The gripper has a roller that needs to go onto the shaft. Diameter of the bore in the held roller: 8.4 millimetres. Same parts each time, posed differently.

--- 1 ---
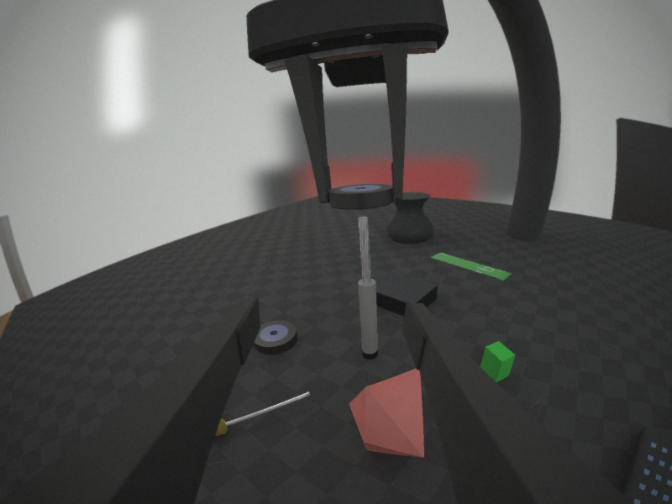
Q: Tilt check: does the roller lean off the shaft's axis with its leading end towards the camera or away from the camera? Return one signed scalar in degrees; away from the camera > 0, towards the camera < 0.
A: 0.0
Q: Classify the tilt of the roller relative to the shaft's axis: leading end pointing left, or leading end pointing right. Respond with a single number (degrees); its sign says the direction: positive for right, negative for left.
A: -0.1
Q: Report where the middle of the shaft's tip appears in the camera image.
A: [362, 217]
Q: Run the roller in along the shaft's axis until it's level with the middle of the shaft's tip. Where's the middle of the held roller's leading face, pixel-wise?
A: [362, 217]

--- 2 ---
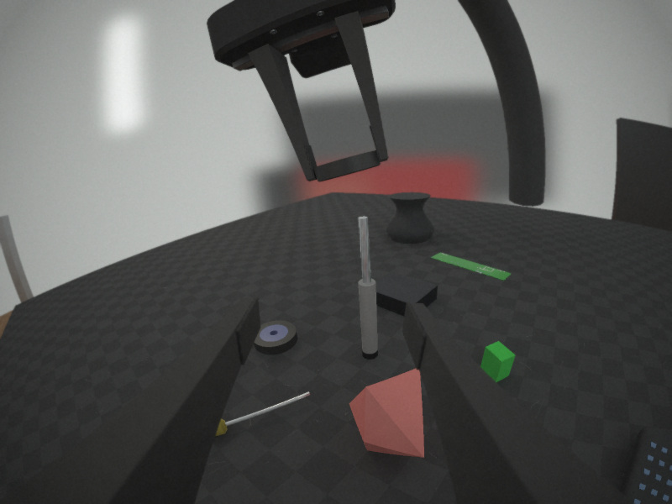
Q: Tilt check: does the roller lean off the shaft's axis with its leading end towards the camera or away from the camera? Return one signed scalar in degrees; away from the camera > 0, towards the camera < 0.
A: -2.6
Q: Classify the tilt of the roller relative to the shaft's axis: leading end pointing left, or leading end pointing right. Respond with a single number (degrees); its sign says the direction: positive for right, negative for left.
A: 10.9
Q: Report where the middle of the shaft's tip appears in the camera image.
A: [362, 217]
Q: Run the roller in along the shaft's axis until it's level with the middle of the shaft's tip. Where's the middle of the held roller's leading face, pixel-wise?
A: [352, 217]

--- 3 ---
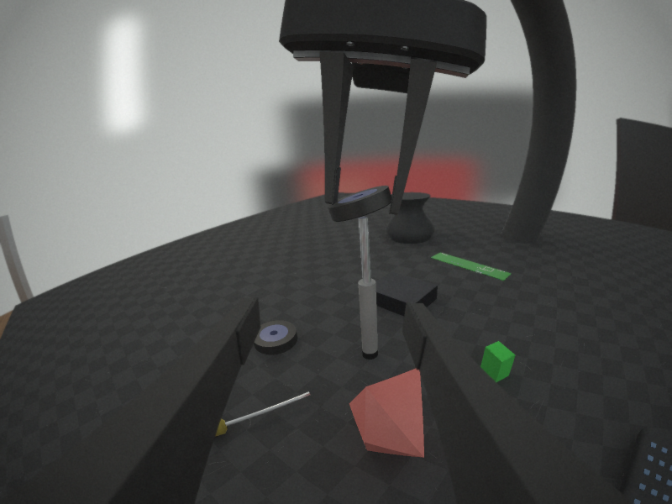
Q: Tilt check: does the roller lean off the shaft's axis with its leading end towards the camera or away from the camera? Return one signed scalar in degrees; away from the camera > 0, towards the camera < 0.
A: -1.6
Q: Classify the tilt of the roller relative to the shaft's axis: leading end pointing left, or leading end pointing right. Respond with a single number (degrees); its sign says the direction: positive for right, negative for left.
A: 14.7
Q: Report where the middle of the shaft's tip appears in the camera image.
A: [362, 217]
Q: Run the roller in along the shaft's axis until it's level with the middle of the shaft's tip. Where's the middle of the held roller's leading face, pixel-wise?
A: [363, 217]

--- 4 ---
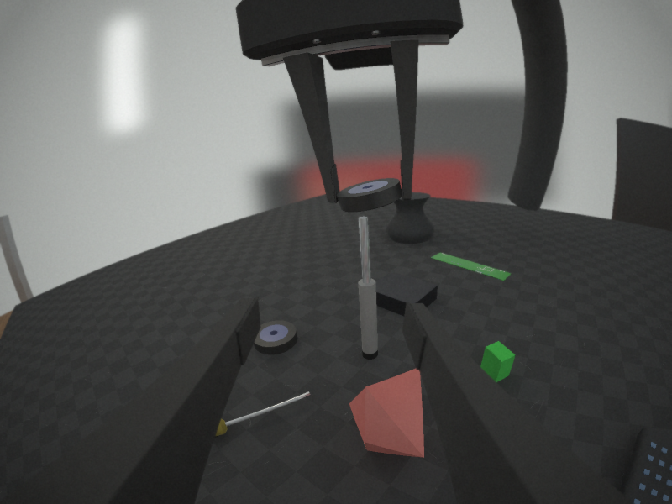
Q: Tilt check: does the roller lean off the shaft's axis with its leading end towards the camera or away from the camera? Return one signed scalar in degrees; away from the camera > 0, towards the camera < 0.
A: 3.8
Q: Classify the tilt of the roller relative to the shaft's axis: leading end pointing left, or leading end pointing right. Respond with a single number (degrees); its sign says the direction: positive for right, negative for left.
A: 9.5
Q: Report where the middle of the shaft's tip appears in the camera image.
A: [362, 217]
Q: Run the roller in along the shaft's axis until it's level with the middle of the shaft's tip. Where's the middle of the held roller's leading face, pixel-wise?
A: [372, 216]

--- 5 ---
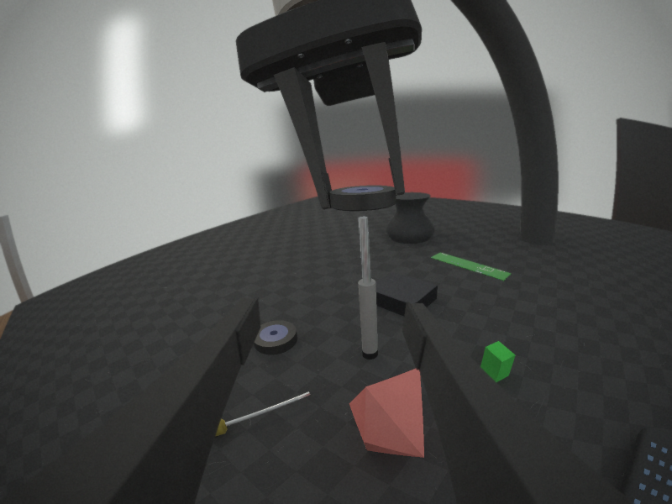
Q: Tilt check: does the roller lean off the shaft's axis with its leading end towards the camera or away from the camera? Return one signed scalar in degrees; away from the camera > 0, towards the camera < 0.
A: -0.6
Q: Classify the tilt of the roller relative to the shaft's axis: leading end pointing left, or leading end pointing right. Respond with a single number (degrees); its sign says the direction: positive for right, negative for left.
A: -0.5
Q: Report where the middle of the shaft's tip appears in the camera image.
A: [362, 217]
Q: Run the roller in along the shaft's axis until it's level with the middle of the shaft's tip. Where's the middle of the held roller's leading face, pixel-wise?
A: [364, 218]

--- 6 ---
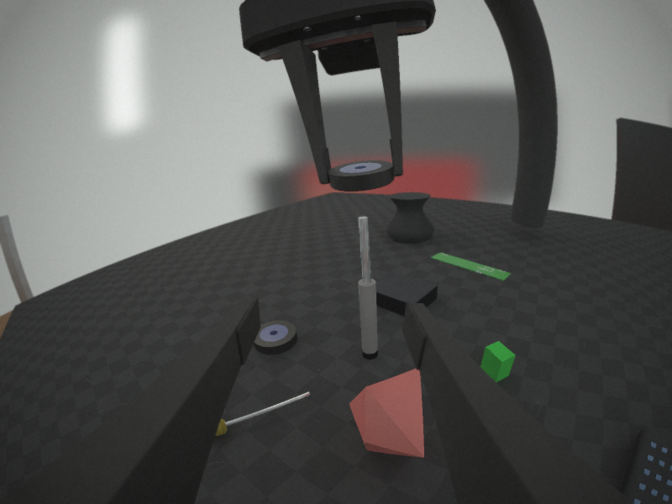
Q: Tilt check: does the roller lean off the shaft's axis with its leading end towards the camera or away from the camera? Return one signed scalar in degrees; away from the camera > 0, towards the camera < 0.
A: 8.7
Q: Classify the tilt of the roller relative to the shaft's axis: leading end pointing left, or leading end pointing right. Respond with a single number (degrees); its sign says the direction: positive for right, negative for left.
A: 2.6
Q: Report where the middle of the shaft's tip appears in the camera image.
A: [362, 217]
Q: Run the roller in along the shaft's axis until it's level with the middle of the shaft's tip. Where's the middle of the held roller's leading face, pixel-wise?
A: [364, 216]

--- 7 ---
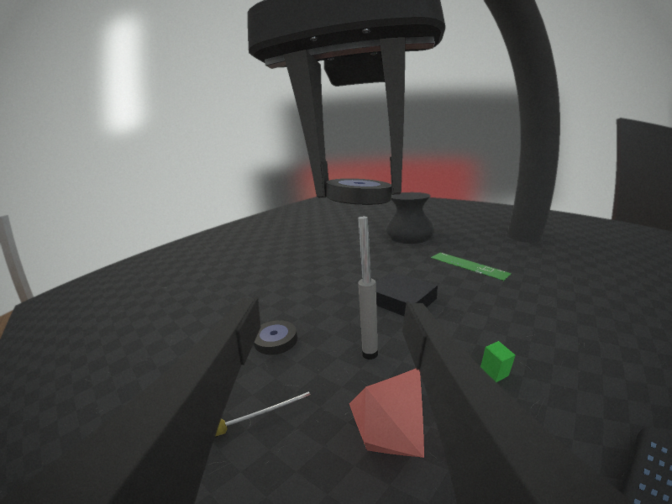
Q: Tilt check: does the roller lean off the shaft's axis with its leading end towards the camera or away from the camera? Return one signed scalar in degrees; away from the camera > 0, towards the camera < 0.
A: 1.5
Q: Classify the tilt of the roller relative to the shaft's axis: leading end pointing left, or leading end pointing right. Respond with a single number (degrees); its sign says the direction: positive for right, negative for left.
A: -7.1
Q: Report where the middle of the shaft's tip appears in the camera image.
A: [362, 217]
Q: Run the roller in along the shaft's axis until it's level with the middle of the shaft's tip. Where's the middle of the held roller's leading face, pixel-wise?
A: [360, 218]

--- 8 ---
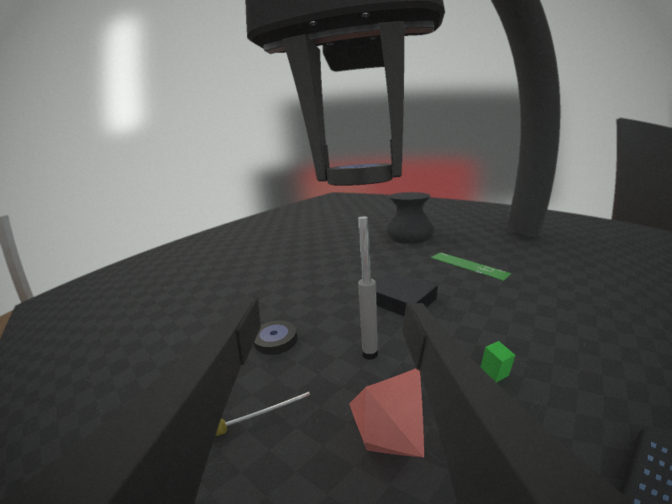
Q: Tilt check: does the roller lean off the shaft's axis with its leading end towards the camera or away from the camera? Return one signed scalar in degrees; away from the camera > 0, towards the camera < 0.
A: 0.0
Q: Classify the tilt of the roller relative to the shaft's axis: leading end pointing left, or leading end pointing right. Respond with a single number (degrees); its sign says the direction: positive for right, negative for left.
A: 0.0
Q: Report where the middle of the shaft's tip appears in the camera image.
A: [362, 217]
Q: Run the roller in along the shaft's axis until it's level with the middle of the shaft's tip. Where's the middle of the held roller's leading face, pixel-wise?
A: [362, 217]
